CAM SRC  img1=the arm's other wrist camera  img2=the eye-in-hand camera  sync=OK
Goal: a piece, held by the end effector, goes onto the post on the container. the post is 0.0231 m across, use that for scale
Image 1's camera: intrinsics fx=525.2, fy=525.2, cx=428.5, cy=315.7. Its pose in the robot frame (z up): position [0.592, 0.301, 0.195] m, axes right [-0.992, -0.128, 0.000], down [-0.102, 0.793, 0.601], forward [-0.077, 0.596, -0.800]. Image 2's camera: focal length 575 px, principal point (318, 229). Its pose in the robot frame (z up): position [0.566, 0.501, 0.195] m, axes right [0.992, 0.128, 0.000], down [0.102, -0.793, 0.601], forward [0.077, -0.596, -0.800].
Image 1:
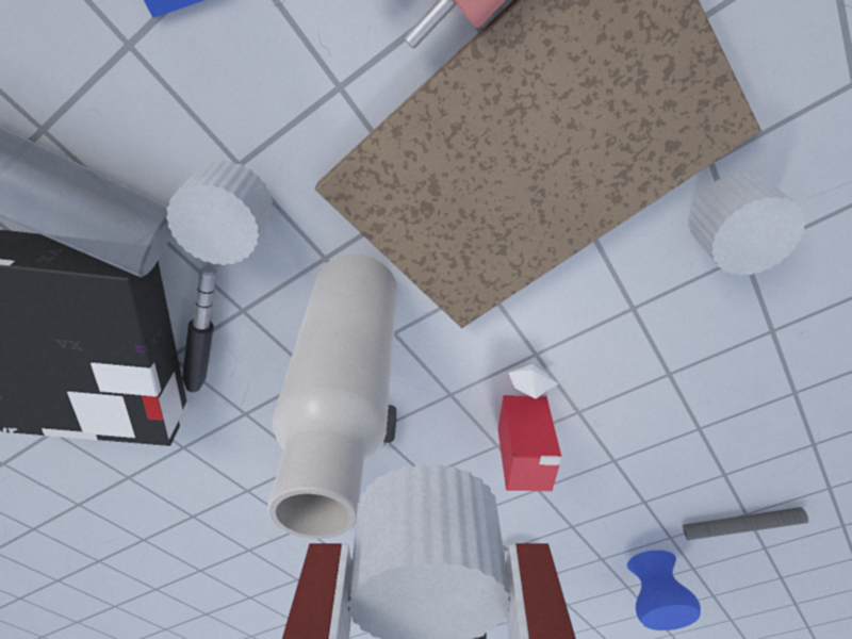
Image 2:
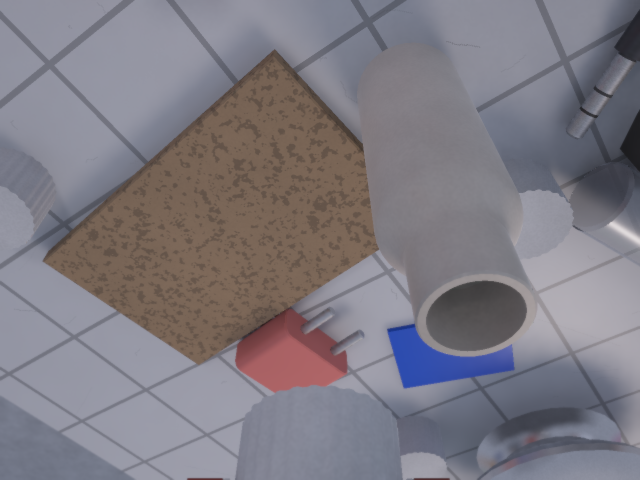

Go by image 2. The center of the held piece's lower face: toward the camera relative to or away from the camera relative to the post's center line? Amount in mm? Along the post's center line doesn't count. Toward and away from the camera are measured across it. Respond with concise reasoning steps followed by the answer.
Image 2: leading end at (320, 431), post at (476, 317)
Image 1: leading end at (427, 510), post at (312, 515)
Let g be the gap along the axis, d the offset away from image 2's camera, and s the offset to the right in image 2
s ≈ -32.6 mm
In image 2 it looks 13.8 mm out along the axis: 0.74 g + 0.66 d + 0.13 s = 13.8
In image 1 it looks -4.2 mm out along the axis: 0.85 g - 0.48 d + 0.21 s = -4.2
Solving: g = 11.4 mm, d = 14.6 mm
Answer: away, 14.6 mm
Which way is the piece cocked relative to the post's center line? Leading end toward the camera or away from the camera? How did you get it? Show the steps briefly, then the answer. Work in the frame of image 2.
If it were straight, the piece would be seen about 56° from end-on
It's seen about 59° from end-on
Its rear end leans 59 - 56 = 3° away from the camera, so its leading end points toward the camera
Answer: toward
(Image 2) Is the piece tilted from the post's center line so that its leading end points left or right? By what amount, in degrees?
right, 2°
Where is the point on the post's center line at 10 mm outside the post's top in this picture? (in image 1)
(305, 552)
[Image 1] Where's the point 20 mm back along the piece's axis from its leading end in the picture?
(429, 603)
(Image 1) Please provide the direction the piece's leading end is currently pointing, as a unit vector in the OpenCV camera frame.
[-0.02, -0.56, 0.83]
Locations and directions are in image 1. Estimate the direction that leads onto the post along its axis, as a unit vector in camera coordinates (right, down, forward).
[0.00, -0.60, 0.80]
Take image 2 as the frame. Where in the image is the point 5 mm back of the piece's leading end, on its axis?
(319, 455)
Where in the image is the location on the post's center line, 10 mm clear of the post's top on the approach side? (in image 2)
(488, 358)
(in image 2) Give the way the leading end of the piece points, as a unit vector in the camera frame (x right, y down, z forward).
[0.02, -0.64, 0.77]
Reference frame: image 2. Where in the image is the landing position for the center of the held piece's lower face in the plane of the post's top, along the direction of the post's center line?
(319, 384)
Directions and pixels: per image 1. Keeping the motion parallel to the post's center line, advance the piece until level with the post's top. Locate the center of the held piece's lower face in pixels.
(427, 467)
